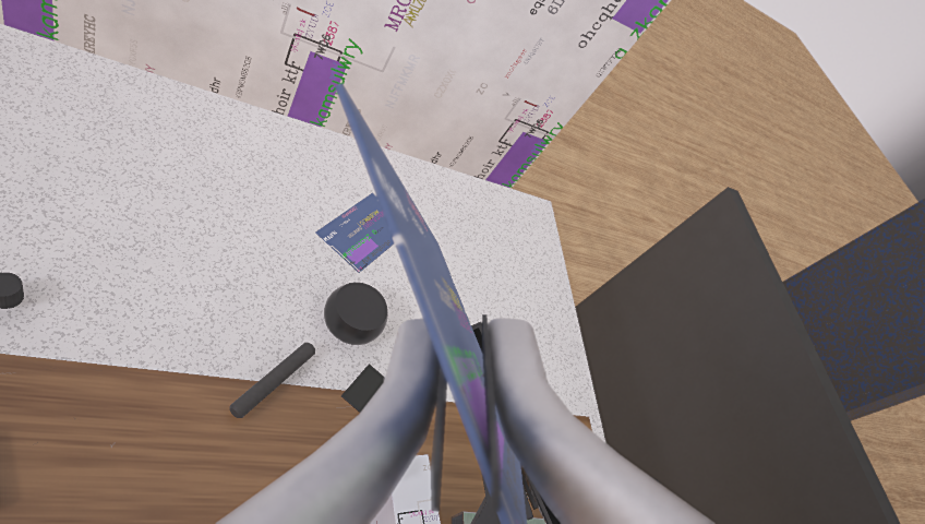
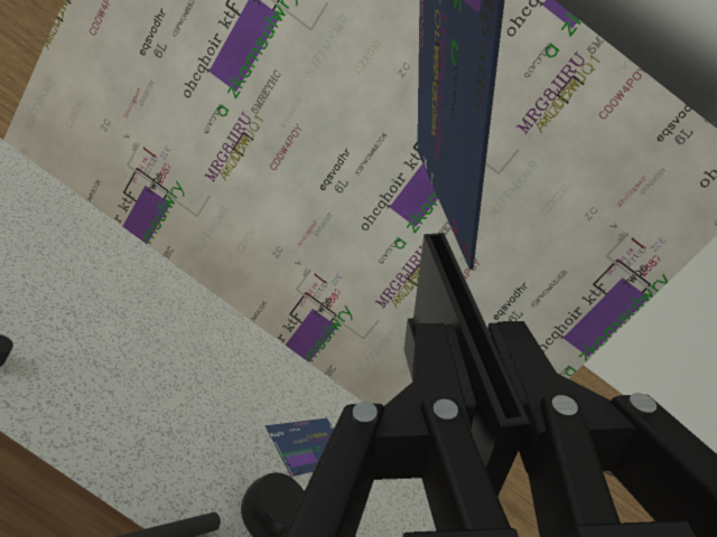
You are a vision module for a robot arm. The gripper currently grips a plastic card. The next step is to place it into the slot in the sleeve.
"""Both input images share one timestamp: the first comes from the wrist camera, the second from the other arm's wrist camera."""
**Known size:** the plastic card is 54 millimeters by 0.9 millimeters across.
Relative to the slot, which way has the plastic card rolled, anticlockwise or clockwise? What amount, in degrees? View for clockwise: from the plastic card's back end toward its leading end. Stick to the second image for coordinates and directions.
clockwise, 2°
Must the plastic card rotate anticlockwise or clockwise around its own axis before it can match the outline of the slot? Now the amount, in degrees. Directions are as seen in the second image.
anticlockwise, 2°
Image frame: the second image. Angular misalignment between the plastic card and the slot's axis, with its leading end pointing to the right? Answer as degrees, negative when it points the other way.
+4
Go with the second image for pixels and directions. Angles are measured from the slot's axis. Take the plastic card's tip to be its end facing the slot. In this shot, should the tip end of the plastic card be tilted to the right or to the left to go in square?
It should be tilted to the left.
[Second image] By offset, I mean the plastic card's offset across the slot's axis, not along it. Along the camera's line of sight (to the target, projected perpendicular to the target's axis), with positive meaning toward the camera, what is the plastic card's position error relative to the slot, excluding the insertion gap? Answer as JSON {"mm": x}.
{"mm": -22.3}
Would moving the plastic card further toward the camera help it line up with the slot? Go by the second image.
Yes
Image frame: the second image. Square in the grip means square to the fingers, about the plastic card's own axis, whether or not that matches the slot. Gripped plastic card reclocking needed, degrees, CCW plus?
-22°
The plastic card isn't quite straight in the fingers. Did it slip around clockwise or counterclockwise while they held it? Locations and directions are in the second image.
It slipped around counterclockwise, 22 degrees.
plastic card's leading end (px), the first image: [475, 340]
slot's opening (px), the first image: [515, 426]
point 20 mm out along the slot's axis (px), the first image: [523, 435]
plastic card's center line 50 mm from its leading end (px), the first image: [457, 329]
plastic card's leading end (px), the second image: [440, 200]
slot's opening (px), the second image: [467, 309]
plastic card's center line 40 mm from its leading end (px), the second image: [449, 29]
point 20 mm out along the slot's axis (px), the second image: [482, 241]
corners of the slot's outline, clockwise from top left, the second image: [429, 235], [441, 234], [521, 416], [505, 418]
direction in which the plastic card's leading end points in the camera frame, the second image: [0.06, 0.77, 0.64]
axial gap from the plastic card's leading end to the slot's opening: 13.7 mm
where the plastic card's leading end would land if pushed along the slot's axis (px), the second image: [434, 243]
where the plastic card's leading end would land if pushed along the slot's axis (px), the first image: [474, 342]
